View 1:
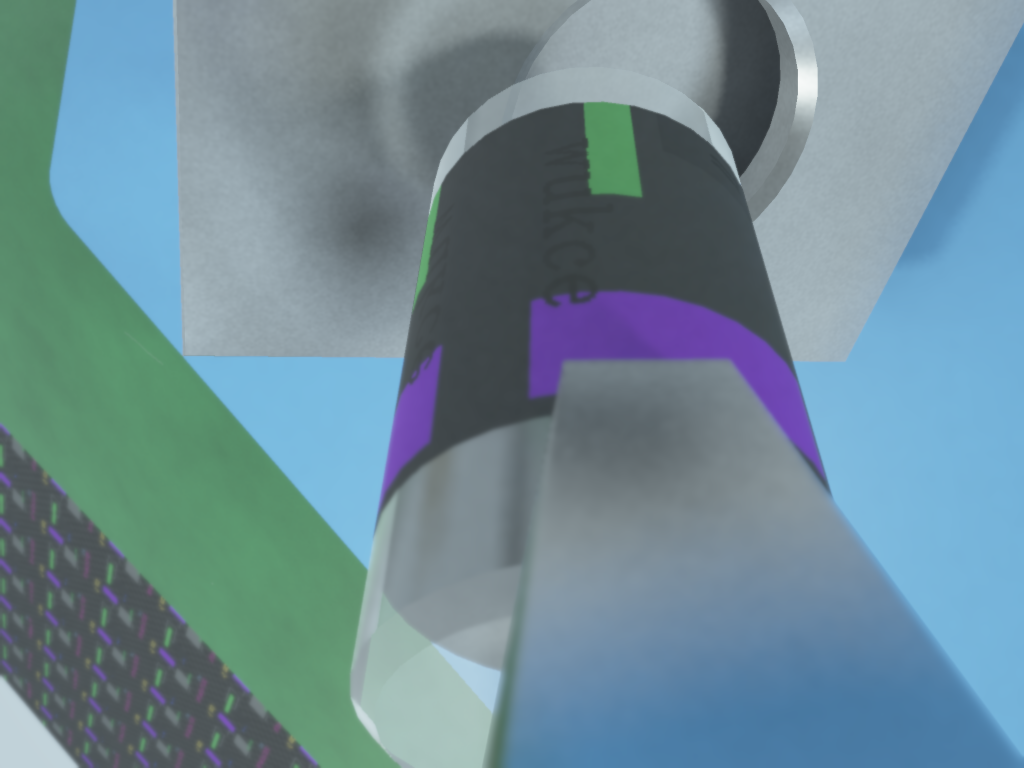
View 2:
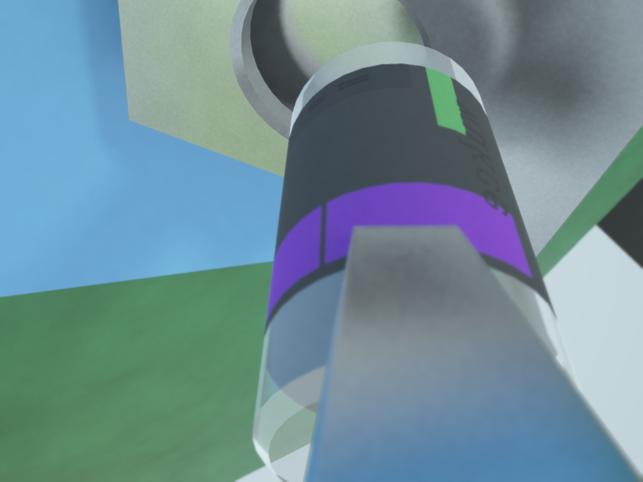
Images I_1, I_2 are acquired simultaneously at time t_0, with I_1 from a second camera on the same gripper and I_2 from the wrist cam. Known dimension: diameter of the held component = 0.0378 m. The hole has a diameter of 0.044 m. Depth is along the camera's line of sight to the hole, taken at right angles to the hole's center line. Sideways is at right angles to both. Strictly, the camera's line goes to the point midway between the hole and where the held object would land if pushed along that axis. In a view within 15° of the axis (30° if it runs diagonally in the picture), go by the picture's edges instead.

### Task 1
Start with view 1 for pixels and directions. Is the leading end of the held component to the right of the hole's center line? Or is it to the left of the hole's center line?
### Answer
Left
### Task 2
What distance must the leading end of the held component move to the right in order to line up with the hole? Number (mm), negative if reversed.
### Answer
+13.5
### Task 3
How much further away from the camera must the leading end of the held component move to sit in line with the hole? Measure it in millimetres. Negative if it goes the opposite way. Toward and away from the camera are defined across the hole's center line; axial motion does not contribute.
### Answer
+10.3
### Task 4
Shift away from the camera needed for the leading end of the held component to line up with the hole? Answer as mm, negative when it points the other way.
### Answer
+10.3
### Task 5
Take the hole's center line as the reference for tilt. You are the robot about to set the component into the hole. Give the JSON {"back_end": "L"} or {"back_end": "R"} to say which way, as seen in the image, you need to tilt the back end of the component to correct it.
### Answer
{"back_end": "R"}
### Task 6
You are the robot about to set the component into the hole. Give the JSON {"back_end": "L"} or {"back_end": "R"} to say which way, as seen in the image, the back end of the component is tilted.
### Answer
{"back_end": "L"}
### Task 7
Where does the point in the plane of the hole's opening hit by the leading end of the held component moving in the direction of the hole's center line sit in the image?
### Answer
(547,147)
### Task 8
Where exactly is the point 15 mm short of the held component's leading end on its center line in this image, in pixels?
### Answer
(587,276)
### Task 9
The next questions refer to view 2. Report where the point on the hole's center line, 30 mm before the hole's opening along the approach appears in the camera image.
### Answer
(283,151)
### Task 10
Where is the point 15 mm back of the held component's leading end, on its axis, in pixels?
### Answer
(389,173)
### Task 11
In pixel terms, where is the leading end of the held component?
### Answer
(385,128)
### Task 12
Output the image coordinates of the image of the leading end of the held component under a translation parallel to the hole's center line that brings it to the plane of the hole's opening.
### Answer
(402,84)
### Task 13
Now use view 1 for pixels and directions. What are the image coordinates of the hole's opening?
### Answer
(661,135)
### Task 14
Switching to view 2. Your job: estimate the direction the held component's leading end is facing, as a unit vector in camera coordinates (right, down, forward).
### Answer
[0.03, -0.69, 0.72]
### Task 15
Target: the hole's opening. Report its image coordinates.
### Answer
(328,71)
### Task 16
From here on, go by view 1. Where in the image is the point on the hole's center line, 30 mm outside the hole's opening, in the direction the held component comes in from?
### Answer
(754,242)
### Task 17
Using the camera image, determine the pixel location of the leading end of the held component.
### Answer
(583,204)
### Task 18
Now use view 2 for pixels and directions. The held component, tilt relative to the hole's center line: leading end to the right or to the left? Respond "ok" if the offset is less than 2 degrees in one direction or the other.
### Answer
Left
